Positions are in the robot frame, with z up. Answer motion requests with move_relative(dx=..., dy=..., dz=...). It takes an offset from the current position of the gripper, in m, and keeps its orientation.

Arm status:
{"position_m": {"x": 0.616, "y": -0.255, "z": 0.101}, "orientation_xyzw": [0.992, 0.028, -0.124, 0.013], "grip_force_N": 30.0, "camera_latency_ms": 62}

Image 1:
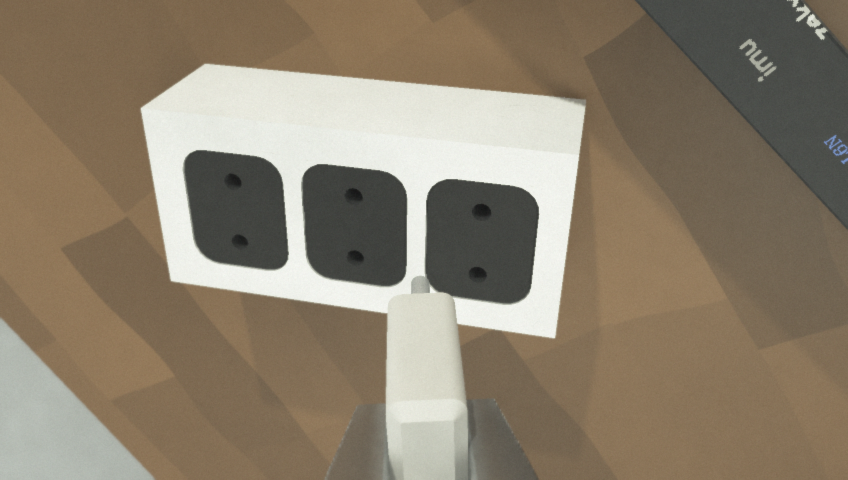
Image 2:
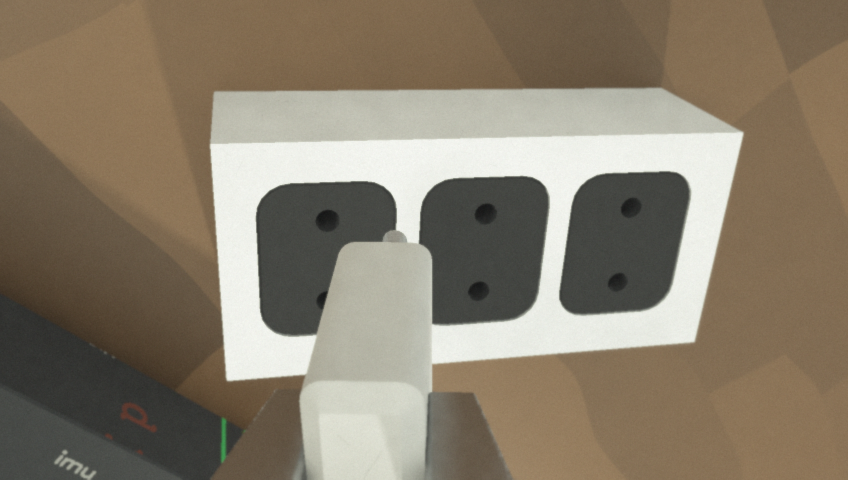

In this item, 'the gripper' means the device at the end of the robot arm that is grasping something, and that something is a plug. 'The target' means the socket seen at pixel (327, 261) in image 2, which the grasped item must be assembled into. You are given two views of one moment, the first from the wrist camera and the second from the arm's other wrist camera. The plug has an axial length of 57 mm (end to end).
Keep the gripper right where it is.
move_relative(dx=0.000, dy=0.000, dz=0.000)
